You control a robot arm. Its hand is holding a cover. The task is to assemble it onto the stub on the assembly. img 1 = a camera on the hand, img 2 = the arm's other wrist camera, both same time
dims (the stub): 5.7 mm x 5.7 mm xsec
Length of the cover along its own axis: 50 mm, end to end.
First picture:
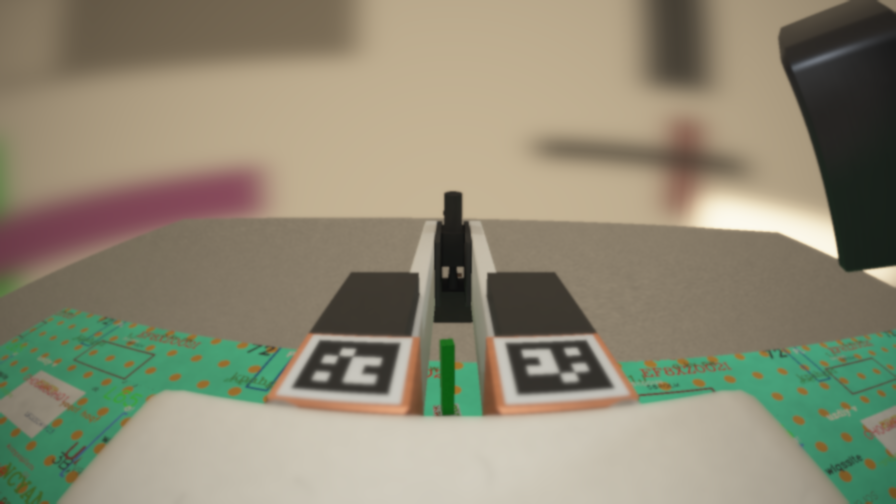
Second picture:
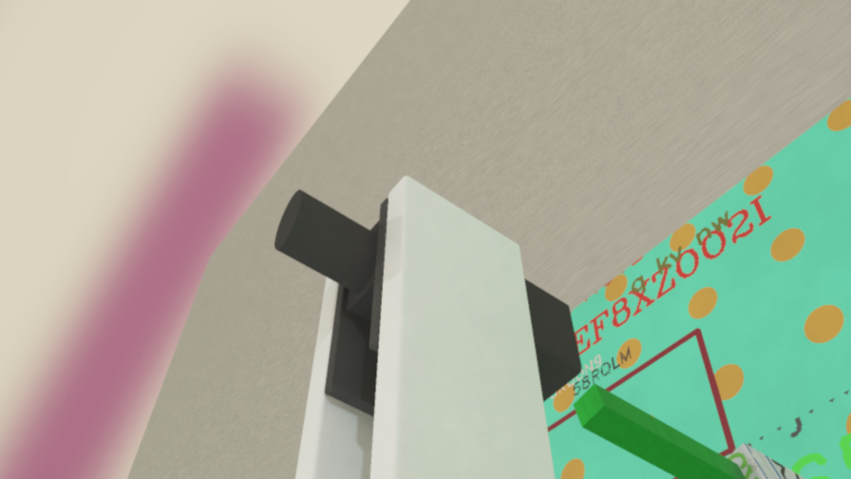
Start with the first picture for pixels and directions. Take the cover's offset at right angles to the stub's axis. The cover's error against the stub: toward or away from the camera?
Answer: Away

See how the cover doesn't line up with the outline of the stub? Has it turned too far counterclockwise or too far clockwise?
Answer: clockwise

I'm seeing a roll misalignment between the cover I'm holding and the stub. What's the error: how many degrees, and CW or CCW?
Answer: 10° CW

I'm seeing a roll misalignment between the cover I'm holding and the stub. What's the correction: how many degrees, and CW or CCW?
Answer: 10° CCW

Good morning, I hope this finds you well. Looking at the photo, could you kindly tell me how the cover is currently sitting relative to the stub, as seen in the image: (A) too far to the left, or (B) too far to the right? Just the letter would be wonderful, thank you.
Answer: B
